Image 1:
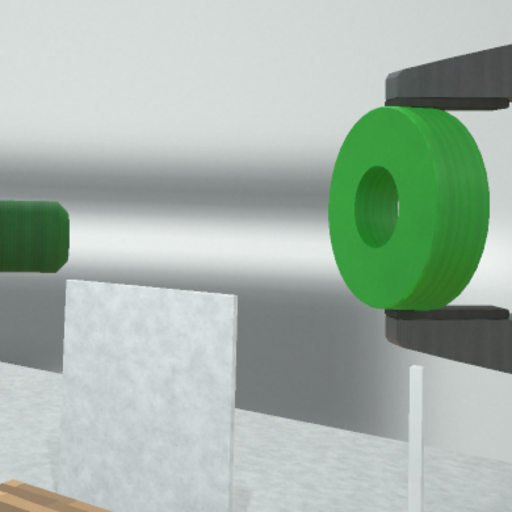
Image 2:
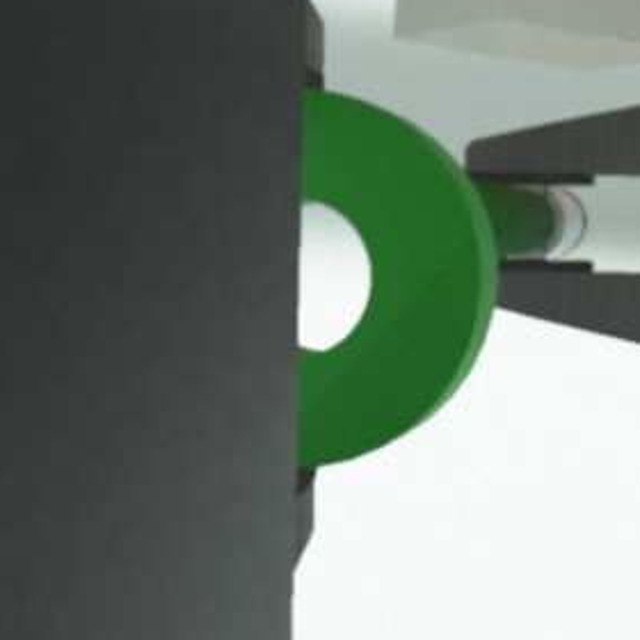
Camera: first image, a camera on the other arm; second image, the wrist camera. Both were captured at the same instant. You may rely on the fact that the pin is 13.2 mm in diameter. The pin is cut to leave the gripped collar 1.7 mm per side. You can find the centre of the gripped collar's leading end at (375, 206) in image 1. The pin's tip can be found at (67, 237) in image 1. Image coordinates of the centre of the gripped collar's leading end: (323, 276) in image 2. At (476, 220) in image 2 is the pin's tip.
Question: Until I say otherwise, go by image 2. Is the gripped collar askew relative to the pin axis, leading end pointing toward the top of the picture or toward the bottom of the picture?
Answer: Down
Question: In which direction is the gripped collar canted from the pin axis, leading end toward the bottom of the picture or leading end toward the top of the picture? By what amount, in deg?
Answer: 2 degrees down
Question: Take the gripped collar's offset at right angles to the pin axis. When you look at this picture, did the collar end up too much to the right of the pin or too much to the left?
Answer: left
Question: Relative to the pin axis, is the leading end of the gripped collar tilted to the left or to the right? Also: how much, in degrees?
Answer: 2 degrees right
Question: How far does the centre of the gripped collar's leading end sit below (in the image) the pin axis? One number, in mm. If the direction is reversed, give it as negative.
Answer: 6.4
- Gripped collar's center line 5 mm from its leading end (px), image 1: (398, 208)
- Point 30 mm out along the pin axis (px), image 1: (225, 239)
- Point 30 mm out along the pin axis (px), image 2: (438, 220)
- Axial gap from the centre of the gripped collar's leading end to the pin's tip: 62.5 mm
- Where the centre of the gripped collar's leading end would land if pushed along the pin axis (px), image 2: (435, 260)
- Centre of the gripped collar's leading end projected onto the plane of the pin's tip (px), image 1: (64, 201)
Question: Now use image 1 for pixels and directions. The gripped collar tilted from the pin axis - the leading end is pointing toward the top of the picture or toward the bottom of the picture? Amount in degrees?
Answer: 1 degree up
